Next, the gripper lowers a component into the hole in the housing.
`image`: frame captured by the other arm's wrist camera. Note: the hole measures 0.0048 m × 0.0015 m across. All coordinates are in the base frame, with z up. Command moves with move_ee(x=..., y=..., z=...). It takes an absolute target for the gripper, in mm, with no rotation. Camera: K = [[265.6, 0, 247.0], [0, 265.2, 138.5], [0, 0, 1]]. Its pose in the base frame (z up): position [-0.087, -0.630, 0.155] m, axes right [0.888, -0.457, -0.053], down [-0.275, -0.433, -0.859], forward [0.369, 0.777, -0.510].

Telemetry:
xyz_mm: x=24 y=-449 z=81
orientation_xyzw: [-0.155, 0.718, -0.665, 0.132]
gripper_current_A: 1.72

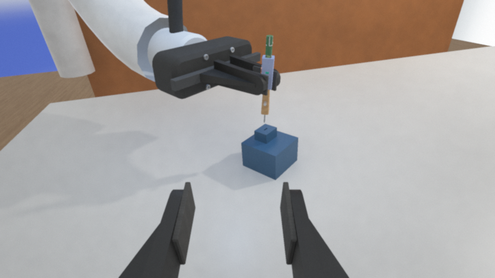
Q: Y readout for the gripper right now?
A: -449 mm
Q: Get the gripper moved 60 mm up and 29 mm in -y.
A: move_ee(x=24, y=-478, z=141)
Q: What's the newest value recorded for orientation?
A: [-0.155, 0.718, -0.665, 0.132]
